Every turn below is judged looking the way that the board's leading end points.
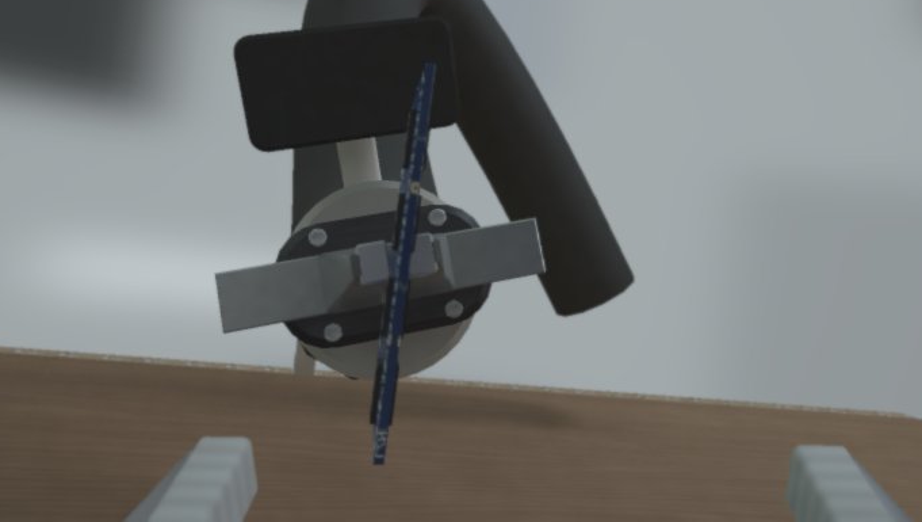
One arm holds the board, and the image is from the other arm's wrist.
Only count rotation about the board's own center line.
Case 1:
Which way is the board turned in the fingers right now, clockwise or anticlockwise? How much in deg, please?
anticlockwise, 16.8 degrees
